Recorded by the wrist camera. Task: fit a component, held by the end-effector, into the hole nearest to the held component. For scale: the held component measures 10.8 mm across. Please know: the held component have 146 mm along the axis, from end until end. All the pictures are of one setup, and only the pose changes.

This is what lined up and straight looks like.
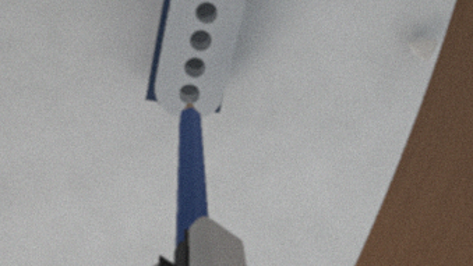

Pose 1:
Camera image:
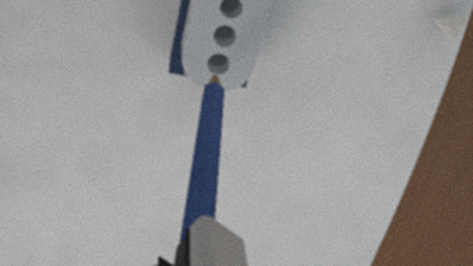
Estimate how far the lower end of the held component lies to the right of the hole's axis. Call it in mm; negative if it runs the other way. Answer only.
-2
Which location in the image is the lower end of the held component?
[215, 73]
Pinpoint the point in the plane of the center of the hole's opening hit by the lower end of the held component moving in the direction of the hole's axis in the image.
[215, 70]

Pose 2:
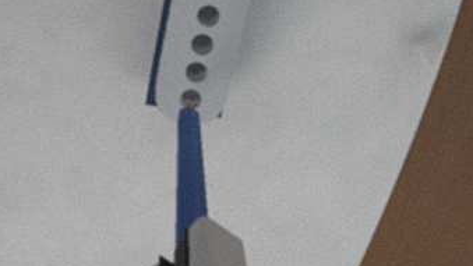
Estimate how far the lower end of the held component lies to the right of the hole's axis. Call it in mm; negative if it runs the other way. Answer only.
-1
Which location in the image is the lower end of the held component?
[187, 100]
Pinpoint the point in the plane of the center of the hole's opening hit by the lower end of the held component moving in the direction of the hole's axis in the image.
[187, 97]
